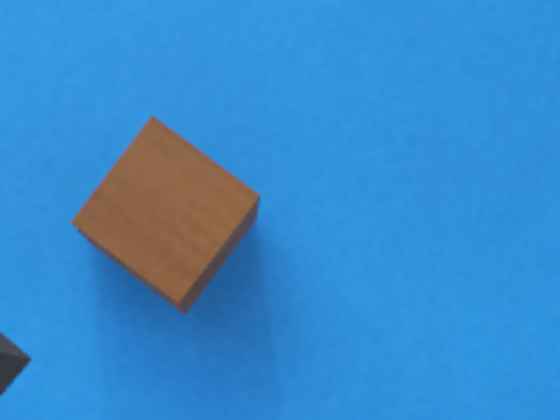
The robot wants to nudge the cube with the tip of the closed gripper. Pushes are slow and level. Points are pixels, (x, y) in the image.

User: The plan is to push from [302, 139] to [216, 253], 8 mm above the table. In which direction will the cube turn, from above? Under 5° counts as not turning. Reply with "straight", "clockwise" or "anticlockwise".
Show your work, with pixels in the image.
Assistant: In the image, it goes mostly down.
The center of mass is at [169, 221].
The push's line passes right of the center of mass.
Pushing down, right of the center of mass, turns it clockwise.
Answer: clockwise
